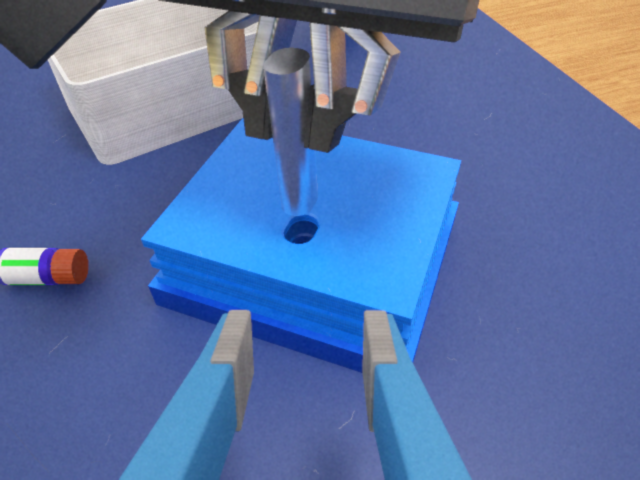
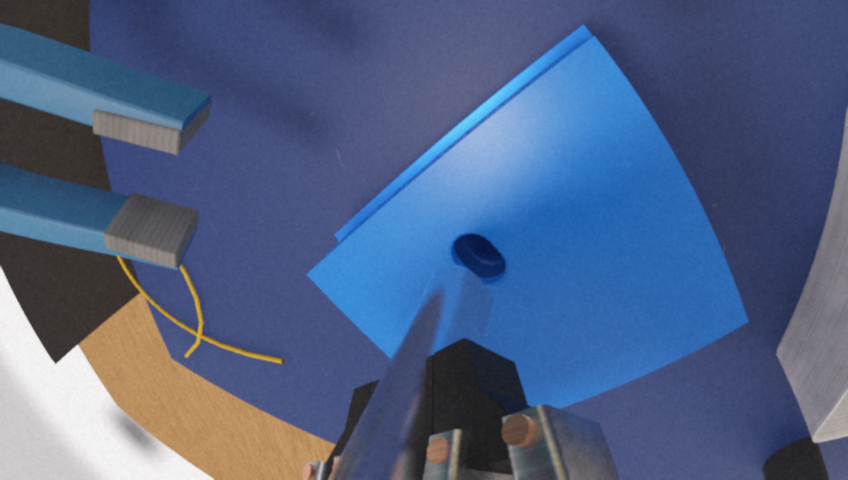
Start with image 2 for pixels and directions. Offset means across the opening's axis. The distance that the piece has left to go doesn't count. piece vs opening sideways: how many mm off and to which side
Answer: 1.2 mm, left

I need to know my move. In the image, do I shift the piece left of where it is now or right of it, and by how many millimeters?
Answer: Right of it, 1.2 mm

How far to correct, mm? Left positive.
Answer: -1.2 mm
